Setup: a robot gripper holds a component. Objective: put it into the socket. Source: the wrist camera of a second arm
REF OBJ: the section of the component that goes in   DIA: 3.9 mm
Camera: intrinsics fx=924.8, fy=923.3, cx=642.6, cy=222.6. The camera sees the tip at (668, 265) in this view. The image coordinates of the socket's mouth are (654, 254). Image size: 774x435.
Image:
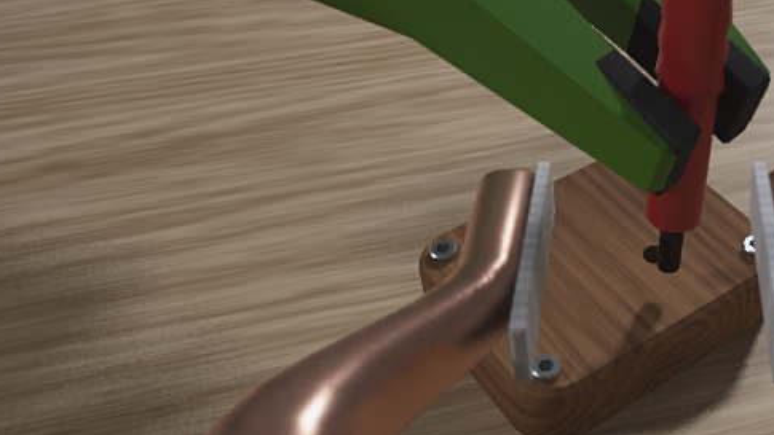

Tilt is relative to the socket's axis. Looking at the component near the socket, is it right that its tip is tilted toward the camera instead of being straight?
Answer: Yes

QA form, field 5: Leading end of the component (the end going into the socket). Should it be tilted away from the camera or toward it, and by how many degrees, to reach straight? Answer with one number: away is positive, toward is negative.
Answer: 3°

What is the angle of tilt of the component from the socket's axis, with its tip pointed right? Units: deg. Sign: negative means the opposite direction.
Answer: -2

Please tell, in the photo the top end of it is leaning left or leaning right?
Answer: right

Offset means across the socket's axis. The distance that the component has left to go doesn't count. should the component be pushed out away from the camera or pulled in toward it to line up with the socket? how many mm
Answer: pushed out away from the camera, 7 mm

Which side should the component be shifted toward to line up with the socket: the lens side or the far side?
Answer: the far side
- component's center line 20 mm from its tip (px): (678, 170)
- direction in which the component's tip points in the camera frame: [-0.06, 0.76, 0.65]
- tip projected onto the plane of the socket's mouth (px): (667, 283)
